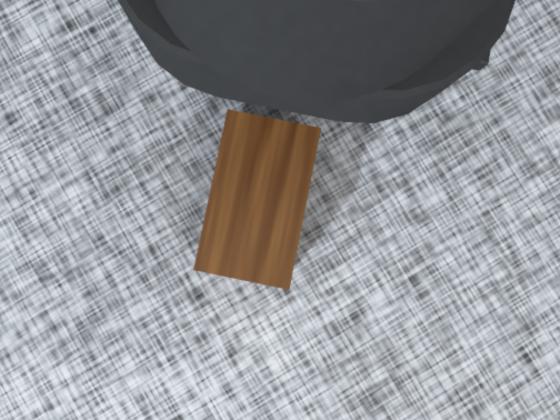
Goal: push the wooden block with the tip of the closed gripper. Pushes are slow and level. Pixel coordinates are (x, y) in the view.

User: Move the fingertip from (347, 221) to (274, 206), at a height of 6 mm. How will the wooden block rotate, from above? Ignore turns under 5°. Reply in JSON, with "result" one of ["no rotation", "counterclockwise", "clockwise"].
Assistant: {"result": "no rotation"}
